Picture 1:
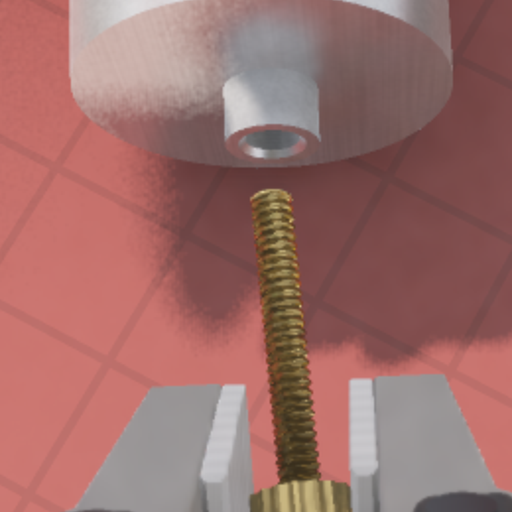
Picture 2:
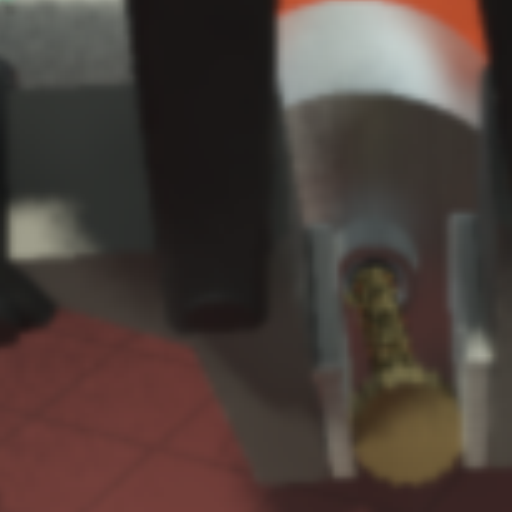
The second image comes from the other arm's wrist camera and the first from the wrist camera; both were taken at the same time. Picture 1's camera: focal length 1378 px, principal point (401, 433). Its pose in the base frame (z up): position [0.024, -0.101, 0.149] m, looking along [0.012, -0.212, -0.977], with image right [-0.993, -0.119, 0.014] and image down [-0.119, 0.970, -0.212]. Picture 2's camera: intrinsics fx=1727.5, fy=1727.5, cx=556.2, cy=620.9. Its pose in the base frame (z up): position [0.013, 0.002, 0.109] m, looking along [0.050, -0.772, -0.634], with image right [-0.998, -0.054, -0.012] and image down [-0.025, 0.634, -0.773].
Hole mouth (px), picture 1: (272, 144)
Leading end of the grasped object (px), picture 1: (271, 198)
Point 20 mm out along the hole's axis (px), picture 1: (279, 341)
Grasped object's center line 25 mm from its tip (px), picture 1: (296, 450)
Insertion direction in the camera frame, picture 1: [-0.05, -0.98, 0.21]
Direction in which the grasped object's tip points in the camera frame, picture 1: [-0.12, -0.94, 0.31]
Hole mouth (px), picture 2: (374, 285)
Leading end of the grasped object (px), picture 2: (373, 285)
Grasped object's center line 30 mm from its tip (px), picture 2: (406, 421)
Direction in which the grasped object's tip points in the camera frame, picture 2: [-0.18, -0.54, 0.82]
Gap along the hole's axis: 7.1 mm
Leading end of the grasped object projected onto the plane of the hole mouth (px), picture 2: (370, 252)
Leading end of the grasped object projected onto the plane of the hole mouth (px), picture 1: (268, 127)
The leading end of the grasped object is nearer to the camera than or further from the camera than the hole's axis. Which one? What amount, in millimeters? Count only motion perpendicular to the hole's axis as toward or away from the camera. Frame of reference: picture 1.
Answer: Nearer, 3.8 mm
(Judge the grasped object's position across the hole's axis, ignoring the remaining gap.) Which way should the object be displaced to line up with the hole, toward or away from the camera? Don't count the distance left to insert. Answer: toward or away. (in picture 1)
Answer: away
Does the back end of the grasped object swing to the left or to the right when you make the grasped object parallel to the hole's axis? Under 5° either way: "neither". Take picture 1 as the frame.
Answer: neither
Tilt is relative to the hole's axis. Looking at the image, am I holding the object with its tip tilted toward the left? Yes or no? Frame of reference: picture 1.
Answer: Yes
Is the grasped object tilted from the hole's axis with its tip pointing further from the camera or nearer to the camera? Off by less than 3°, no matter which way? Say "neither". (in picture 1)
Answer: Further
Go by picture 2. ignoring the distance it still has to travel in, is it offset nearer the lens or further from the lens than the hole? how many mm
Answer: nearer the lens, 3.8 mm
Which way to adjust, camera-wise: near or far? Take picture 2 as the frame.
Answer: Far.
